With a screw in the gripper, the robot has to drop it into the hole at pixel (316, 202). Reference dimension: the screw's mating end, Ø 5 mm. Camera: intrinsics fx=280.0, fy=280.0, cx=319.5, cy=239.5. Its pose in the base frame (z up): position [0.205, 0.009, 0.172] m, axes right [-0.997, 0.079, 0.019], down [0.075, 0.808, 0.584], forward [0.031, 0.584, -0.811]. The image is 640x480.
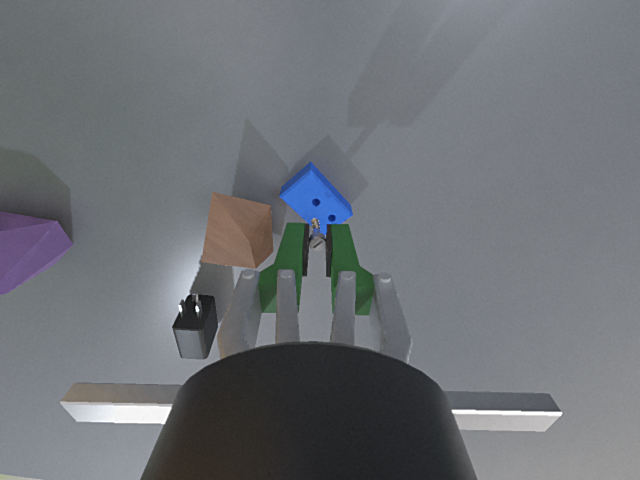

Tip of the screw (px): (315,221)
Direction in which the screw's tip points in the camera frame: [-0.08, -0.56, 0.82]
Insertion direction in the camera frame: [-0.02, -0.58, 0.81]
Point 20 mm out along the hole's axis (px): (316,219)
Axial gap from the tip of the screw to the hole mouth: 10.7 mm
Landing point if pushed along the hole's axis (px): (314,212)
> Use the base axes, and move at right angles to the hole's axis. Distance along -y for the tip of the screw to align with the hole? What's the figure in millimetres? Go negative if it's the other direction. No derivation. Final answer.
7.1
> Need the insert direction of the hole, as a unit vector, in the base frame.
[0.00, 0.00, -1.00]
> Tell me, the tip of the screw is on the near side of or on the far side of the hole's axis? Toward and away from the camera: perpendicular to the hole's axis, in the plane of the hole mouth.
Far side
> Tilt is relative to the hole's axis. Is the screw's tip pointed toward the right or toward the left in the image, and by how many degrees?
Toward the left, 3°
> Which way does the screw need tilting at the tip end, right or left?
Right
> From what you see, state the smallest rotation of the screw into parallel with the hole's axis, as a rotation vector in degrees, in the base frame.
[-1, 3, 0]
